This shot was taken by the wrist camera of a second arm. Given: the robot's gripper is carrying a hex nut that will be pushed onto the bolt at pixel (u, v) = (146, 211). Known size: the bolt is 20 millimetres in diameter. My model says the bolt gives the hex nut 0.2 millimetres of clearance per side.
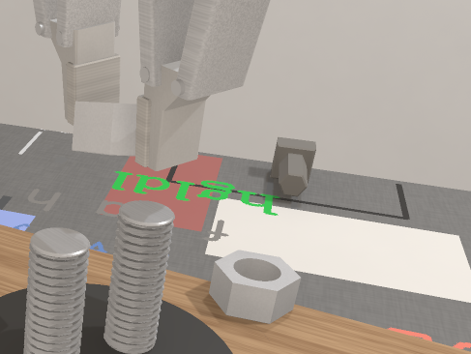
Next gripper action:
Tilt the hex nut's back end 17.9° nearer to the camera, pivoting on its bottom. Shift the hex nut 10 mm to the right and 9 mm nearer to the camera. Then push it straight on.
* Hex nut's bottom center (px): (123, 153)
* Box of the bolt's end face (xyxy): [120, 200, 172, 222]
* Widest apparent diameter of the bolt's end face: 53 px
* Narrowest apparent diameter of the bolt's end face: 22 px
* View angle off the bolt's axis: 65.0°
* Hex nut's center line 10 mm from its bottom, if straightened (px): (126, 126)
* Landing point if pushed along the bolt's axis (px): (118, 197)
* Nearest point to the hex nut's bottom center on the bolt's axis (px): (152, 165)
